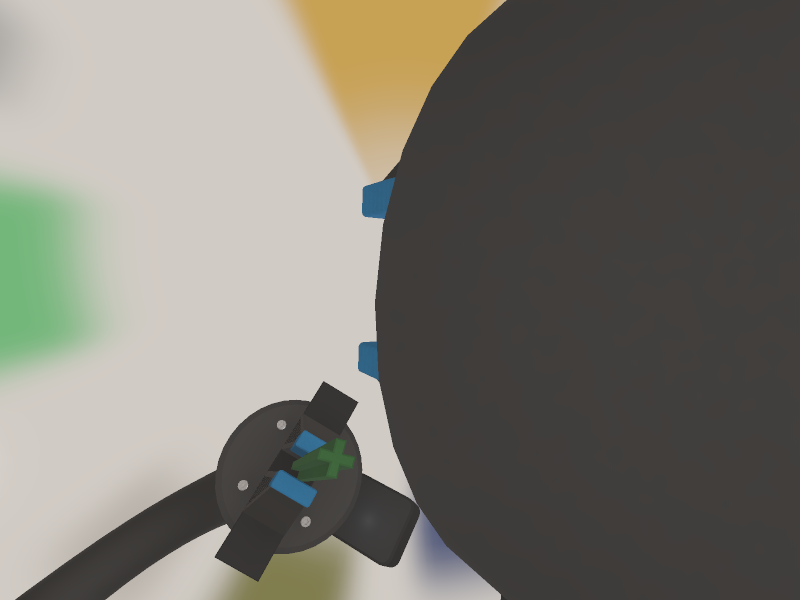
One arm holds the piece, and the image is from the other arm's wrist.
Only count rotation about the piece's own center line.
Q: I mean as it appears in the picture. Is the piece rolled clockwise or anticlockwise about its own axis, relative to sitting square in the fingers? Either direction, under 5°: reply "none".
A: Anticlockwise
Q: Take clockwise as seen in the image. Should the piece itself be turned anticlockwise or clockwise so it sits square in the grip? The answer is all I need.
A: Clockwise
